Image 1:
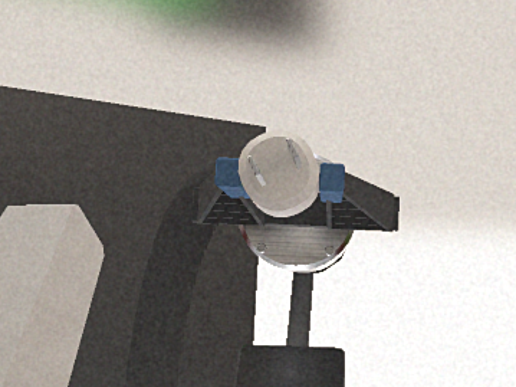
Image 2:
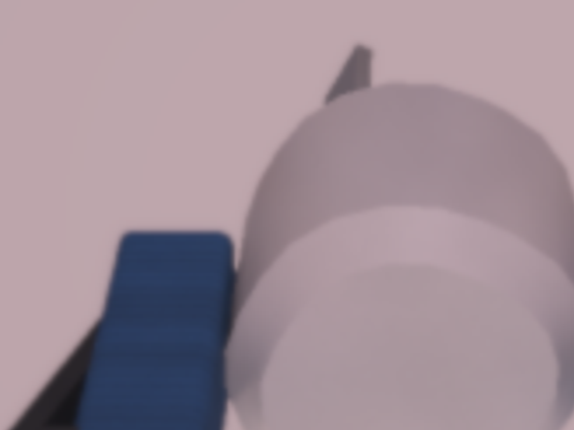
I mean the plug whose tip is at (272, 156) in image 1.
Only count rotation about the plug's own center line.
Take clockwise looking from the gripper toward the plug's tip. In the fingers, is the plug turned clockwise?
Yes
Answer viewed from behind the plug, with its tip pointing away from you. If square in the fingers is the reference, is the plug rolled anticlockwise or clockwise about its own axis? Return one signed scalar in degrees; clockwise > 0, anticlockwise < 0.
28
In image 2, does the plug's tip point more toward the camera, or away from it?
Away
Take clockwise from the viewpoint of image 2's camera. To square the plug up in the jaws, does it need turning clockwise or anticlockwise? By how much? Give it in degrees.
Anticlockwise, 28°
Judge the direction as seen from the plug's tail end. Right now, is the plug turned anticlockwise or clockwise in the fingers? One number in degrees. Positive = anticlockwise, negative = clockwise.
-28
